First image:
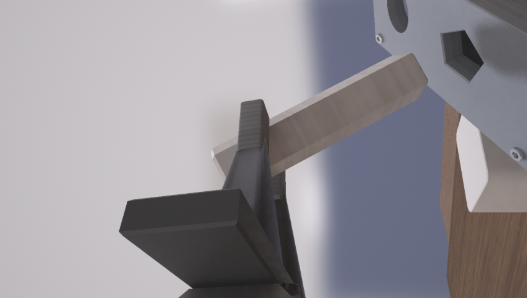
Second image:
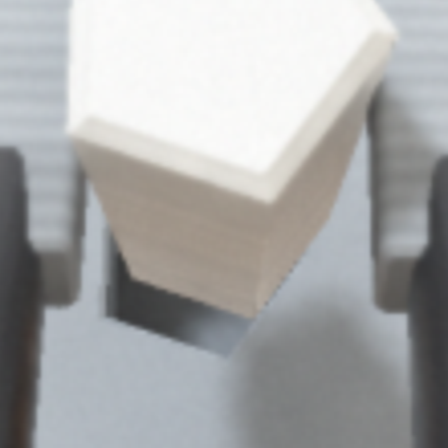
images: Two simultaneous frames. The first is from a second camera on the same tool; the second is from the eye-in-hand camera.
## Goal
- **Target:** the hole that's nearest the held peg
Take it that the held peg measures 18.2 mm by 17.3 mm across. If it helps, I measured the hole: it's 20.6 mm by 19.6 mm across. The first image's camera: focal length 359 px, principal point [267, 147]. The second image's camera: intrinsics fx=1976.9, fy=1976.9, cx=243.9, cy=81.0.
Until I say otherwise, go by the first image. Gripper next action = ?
Swing the held peg's back end 4.4° further from the camera, pivoting on its tip. Move the held peg 2.5 mm toward the bottom of the picture and 3.2 mm further from the camera. Then push it straight in.
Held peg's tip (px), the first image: [412, 73]
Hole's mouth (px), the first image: [459, 55]
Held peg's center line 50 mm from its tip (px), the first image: [287, 138]
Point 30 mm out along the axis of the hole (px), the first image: [387, 94]
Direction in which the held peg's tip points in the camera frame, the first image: [0.88, -0.46, 0.10]
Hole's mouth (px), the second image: [194, 253]
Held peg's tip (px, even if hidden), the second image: [221, 218]
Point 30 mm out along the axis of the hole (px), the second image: [166, 196]
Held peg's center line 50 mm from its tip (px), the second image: [219, 115]
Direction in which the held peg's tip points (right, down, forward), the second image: [-0.01, 0.20, 0.98]
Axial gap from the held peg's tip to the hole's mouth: 19.9 mm
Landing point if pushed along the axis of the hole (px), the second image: [235, 253]
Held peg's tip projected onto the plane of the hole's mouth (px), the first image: [461, 46]

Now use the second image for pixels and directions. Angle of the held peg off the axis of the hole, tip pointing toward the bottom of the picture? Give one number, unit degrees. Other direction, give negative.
-2.5

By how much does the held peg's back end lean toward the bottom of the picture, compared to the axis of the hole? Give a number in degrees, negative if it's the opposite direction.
2.5
